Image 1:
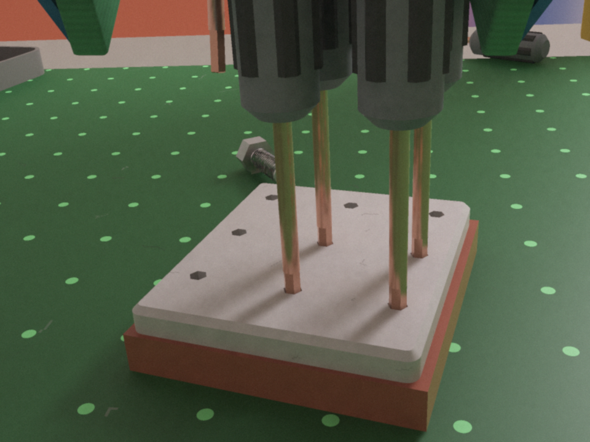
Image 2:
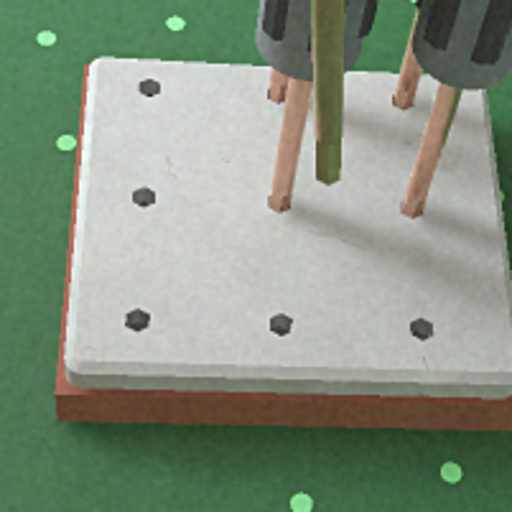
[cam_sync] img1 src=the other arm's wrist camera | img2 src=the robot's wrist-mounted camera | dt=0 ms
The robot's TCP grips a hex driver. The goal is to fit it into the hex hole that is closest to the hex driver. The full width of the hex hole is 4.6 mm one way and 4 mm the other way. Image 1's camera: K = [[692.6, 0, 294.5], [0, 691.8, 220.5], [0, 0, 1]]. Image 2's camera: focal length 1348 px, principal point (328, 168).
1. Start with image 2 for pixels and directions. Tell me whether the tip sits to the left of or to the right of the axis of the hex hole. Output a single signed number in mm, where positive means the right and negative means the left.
2.2

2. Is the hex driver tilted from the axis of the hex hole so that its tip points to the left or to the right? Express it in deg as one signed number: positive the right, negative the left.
7

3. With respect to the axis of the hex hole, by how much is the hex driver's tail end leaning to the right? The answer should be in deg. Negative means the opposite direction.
-7

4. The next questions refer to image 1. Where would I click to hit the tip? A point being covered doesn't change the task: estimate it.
(218, 72)

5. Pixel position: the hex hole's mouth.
(239, 232)

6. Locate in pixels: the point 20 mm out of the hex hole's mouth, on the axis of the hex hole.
(232, 164)

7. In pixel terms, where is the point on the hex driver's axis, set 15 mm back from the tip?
(215, 7)

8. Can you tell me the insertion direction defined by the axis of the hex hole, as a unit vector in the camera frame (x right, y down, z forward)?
[0.05, 0.90, 0.43]

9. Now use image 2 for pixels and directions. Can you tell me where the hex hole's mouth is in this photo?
(281, 324)

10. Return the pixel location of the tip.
(328, 175)

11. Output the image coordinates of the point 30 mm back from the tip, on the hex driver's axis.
(328, 36)

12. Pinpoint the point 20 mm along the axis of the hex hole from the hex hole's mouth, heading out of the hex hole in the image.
(294, 263)

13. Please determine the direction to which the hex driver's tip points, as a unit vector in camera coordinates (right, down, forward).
[0.00, 0.58, 0.81]

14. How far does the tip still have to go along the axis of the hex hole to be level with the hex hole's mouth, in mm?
44.9 mm

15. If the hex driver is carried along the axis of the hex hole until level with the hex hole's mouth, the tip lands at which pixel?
(294, 325)

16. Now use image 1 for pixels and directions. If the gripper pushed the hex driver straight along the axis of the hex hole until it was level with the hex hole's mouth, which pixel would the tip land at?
(235, 235)
